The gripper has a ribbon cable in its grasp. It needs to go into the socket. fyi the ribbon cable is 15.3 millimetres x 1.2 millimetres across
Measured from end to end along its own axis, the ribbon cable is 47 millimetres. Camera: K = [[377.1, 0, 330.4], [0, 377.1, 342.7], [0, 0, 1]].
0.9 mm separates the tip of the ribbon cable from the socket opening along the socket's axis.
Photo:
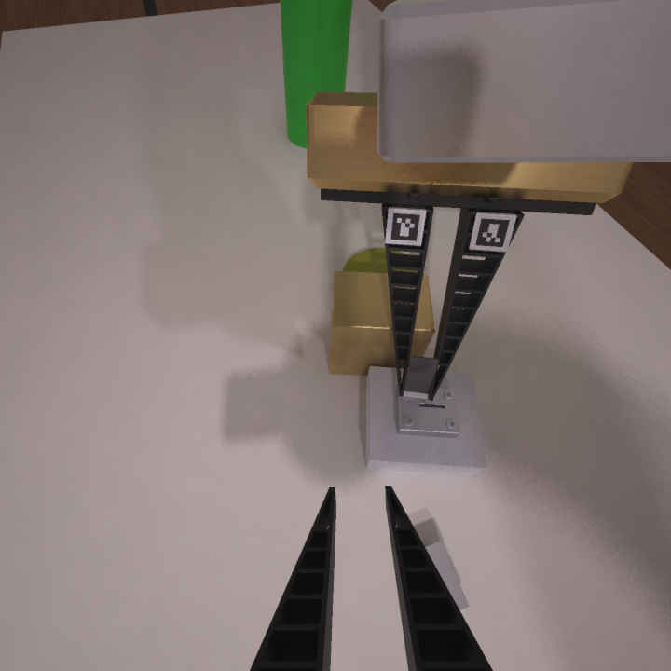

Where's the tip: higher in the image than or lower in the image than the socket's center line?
higher
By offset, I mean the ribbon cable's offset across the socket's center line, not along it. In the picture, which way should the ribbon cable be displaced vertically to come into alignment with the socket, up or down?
Down
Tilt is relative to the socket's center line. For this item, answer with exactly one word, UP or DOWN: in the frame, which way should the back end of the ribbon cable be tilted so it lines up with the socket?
DOWN
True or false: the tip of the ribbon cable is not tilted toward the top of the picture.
True
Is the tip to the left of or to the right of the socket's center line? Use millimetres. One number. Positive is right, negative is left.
-12.0
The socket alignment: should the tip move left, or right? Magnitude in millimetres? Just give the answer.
right, 12.0 mm
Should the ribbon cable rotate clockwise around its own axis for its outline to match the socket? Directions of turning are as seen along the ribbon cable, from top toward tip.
no
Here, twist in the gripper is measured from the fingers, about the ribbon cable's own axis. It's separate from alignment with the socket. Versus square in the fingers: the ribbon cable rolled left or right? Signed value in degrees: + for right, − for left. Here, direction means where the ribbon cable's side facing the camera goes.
0
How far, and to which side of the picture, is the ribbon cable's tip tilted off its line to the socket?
4° to the right
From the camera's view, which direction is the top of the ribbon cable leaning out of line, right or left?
Left
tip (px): [413, 399]
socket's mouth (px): [432, 405]
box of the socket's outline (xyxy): [419, 403, 444, 408]
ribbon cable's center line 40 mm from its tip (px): [423, 364]
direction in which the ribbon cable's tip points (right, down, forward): [0.04, 0.61, 0.79]
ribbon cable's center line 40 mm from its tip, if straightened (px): [429, 371]
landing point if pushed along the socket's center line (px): [413, 400]
